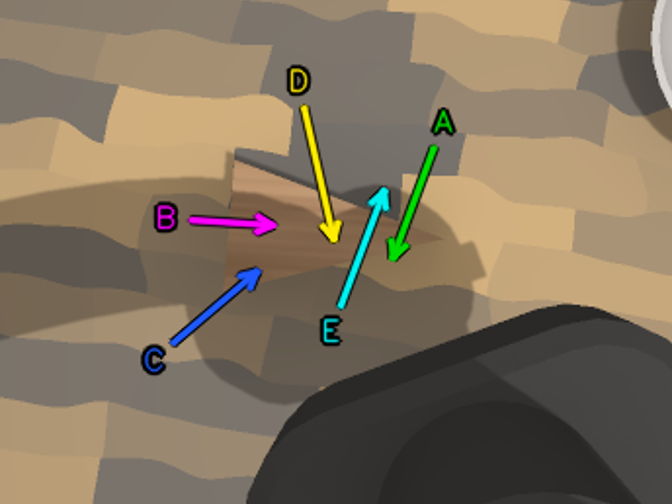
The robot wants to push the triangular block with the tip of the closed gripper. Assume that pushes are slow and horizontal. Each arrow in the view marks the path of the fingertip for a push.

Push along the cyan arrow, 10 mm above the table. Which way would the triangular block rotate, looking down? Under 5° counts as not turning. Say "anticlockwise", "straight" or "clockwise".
anticlockwise
